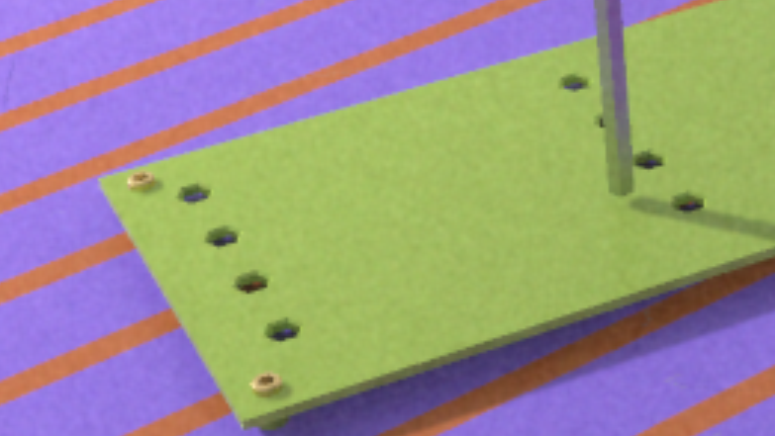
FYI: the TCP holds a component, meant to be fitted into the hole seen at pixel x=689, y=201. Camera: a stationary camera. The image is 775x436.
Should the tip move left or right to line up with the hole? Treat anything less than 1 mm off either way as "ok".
Right
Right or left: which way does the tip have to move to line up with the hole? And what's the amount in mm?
Right, 10.2 mm
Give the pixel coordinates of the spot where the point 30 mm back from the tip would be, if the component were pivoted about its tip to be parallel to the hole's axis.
(608, 19)
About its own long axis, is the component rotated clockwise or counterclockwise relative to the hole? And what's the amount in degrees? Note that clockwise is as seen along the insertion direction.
Unclear from this view: probably between 26 degrees clockwise and 19 degrees counterclockwise. A closer look or another angle would help.
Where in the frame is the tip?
(621, 190)
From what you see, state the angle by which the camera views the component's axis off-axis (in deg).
58 degrees
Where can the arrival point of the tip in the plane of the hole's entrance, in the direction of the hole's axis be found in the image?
(622, 199)
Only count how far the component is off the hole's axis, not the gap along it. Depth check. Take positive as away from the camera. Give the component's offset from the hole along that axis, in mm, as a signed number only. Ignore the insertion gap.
+2.0
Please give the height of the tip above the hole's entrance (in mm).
1.8 mm
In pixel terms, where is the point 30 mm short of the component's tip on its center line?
(608, 18)
